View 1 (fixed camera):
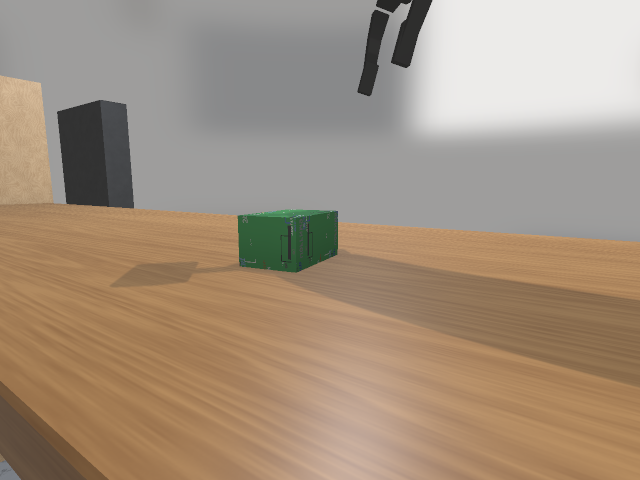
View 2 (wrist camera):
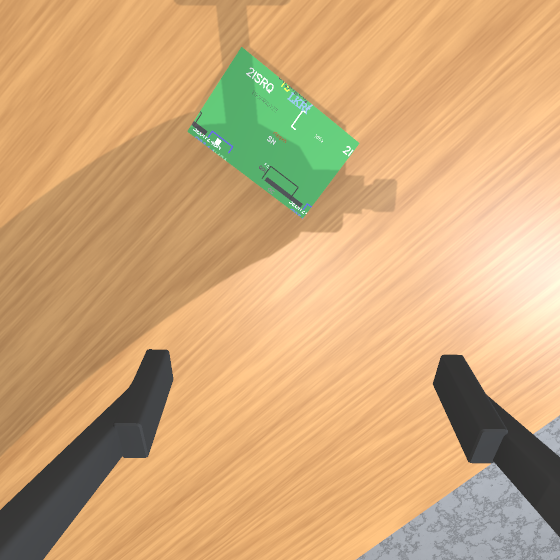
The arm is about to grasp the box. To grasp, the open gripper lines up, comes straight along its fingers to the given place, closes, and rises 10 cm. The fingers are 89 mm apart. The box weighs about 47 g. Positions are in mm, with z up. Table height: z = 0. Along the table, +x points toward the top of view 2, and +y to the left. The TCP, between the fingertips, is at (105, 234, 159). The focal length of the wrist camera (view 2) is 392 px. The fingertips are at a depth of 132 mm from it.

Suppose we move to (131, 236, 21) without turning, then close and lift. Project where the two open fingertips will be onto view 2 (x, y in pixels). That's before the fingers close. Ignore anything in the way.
(221, 230) and (356, 233)

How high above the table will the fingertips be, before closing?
21 mm

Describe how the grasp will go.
The fingers miss it, and close on air.

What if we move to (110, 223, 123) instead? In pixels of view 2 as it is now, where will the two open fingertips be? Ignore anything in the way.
(218, 314) and (428, 318)

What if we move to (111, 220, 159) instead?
(210, 349) and (477, 353)

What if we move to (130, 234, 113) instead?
(195, 263) and (400, 267)

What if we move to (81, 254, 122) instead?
(152, 374) and (352, 377)
